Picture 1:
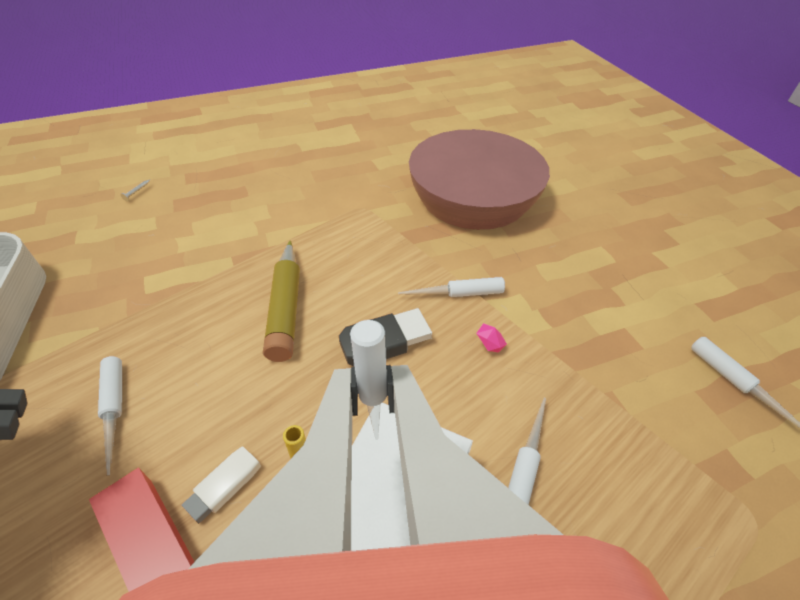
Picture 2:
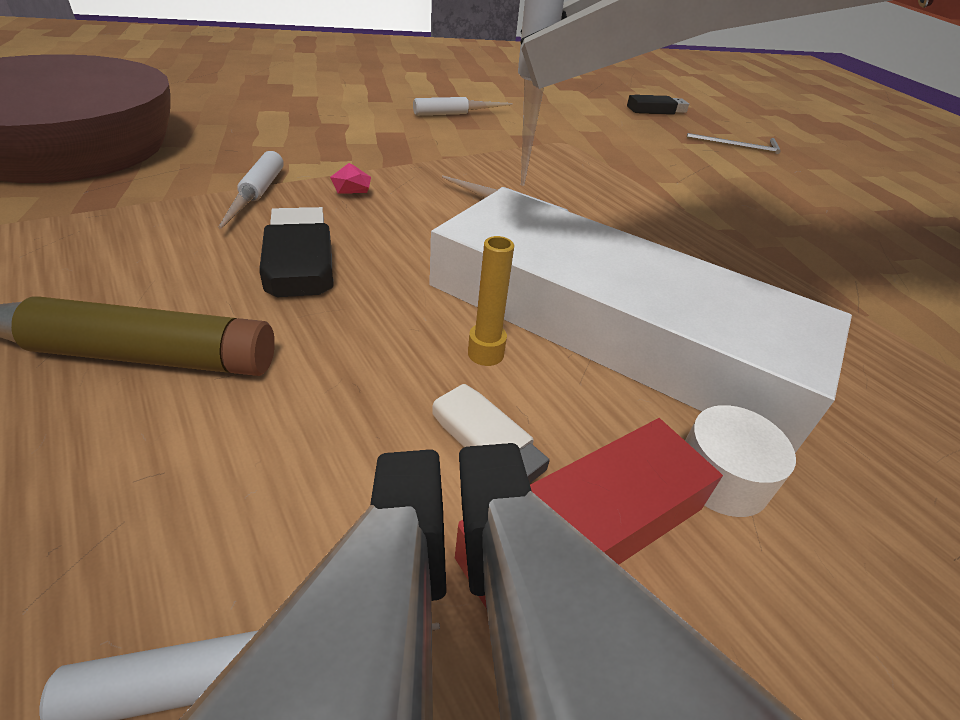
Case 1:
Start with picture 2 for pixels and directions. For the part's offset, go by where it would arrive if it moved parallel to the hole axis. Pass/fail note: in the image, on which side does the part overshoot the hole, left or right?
Right
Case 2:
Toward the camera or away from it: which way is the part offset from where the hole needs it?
Away
